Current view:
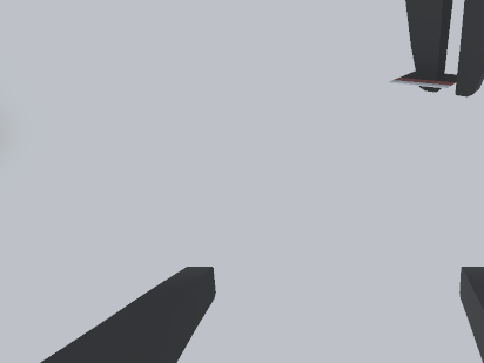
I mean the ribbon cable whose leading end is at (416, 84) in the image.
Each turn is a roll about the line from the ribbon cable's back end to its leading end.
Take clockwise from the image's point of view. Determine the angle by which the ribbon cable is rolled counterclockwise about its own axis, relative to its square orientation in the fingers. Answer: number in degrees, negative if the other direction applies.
3

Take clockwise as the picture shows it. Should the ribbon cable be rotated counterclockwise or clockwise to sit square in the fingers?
clockwise

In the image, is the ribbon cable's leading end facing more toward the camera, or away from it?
toward
